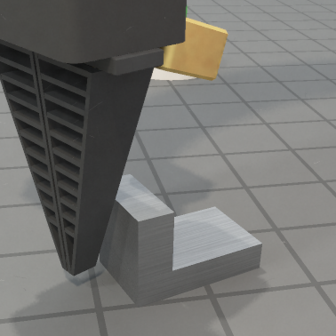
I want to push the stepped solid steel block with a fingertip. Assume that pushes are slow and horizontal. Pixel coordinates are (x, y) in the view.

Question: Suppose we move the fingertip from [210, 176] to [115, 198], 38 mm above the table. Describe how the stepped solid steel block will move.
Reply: It slides, and turns counterclockwise by about 20° (seen from above).
